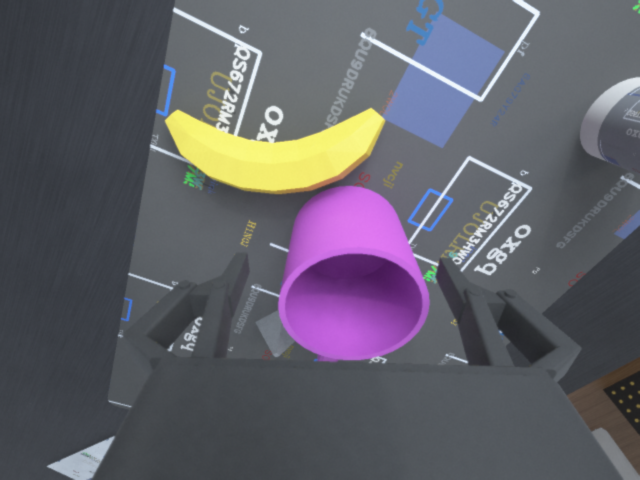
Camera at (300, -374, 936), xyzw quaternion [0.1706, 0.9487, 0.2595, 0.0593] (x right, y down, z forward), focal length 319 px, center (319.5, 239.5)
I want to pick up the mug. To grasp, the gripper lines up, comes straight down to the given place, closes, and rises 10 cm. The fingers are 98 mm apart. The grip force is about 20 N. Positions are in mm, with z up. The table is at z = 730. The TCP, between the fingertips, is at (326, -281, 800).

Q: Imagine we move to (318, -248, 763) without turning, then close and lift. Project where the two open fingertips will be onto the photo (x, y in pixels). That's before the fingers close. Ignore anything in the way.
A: (295, 266) and (442, 269)

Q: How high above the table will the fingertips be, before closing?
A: 33 mm

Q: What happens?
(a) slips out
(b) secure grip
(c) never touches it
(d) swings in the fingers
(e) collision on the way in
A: e

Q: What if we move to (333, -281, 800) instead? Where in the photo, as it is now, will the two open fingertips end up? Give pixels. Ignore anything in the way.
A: (237, 266) and (424, 271)

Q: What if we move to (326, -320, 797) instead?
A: (211, 195) and (419, 200)

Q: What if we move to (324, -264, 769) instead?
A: (274, 254) and (430, 258)

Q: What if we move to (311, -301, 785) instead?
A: (263, 208) and (451, 213)
